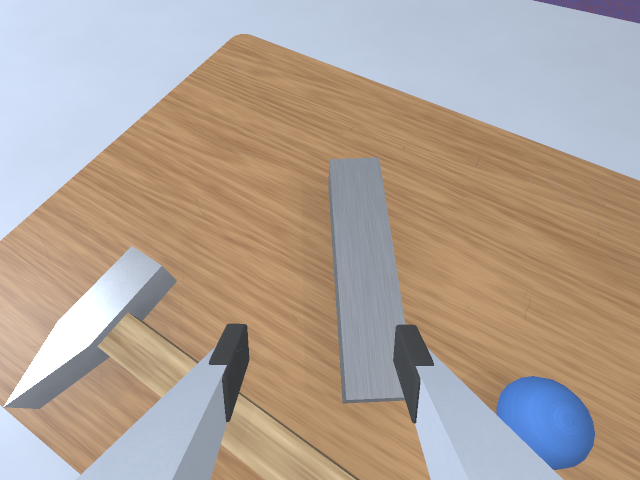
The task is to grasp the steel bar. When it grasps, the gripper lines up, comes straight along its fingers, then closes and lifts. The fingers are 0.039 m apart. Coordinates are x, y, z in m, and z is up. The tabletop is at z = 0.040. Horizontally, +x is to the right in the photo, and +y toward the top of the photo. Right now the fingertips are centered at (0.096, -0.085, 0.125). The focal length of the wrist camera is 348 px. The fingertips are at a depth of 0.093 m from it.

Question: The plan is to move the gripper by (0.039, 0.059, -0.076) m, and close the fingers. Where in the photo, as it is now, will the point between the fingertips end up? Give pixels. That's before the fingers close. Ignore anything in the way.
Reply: (393, 260)

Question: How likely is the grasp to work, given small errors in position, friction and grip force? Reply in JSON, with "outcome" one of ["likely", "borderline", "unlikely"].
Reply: {"outcome": "unlikely"}

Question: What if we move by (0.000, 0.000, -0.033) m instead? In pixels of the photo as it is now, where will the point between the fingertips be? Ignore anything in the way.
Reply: (321, 362)

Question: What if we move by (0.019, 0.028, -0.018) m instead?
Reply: (374, 271)

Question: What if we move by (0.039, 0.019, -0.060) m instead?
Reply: (409, 327)

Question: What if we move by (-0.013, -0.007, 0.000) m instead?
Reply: (271, 371)
